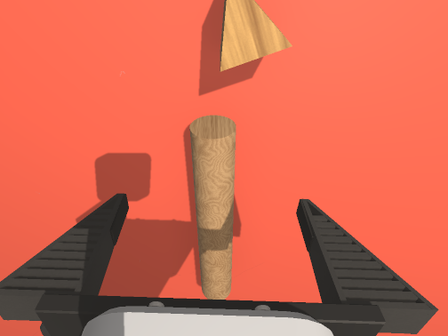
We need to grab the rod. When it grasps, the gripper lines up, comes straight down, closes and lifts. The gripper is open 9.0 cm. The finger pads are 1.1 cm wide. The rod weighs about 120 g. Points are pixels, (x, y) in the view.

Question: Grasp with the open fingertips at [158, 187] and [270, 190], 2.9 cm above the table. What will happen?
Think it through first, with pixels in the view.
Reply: Way in: clear.
The fingers overlap it by 0.5 cm from their tips.
They meet a corner or a slope.
That's too steep for friction to hold.
Answer: It slips out of the fingers as they lift.
